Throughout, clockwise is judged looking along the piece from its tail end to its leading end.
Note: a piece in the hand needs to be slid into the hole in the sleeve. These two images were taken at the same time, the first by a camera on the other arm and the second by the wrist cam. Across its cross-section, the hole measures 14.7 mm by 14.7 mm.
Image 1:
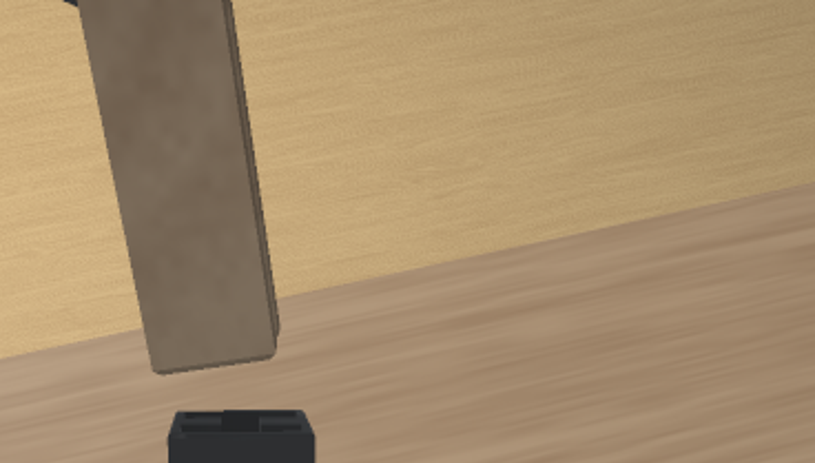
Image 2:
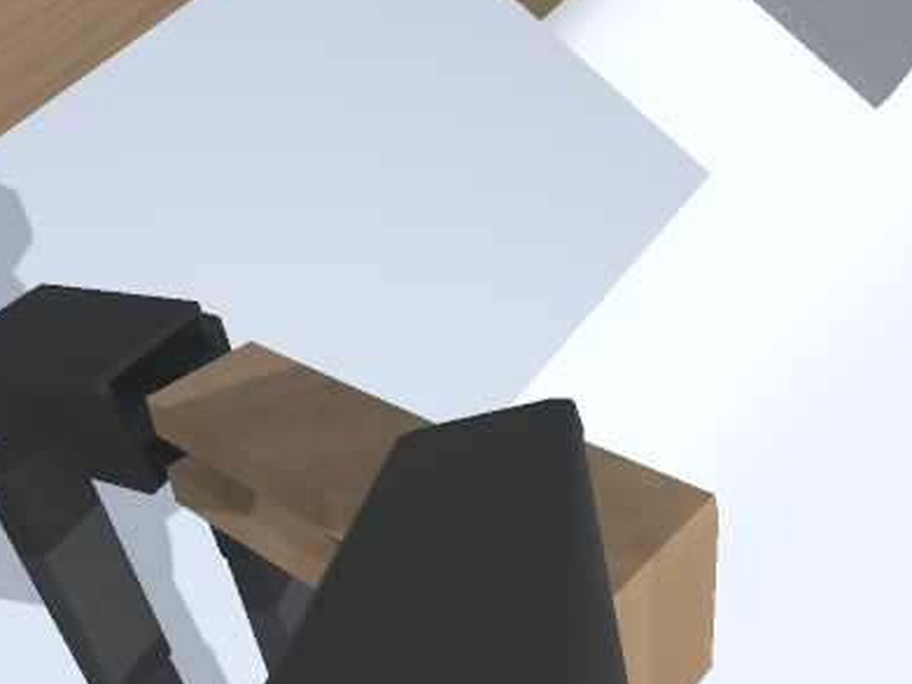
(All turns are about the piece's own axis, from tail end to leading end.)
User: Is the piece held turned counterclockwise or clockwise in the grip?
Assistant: Clockwise
